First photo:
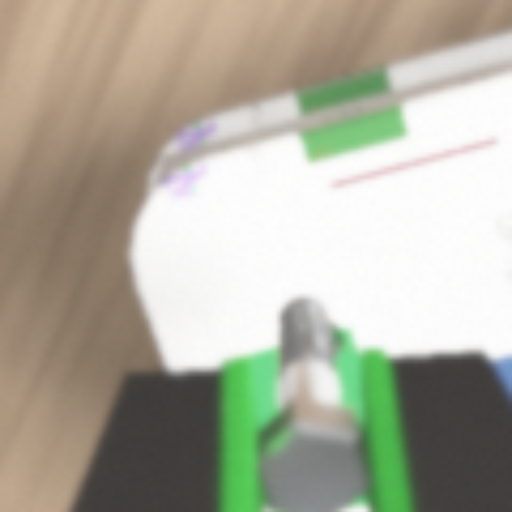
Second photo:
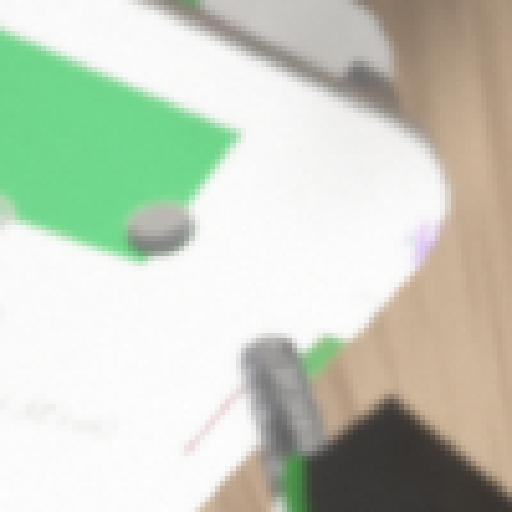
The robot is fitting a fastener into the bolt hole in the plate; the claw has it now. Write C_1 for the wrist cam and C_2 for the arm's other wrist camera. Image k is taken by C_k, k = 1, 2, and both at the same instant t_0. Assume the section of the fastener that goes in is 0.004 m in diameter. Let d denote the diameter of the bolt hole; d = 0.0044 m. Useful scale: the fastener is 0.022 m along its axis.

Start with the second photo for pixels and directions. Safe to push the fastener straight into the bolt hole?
Not yet. Move the fastener 4.1 mm left and 4.1 mm to the near side. Then guide it straight in.
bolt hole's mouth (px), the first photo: [318, 341]
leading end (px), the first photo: [303, 317]
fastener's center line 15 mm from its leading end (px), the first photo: [309, 416]
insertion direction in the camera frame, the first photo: [-0.04, -0.42, 0.91]
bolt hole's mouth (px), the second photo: [161, 230]
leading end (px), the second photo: [266, 353]
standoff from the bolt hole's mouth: 7.8 mm
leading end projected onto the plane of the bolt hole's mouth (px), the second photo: [240, 261]
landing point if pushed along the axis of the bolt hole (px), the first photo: [301, 277]
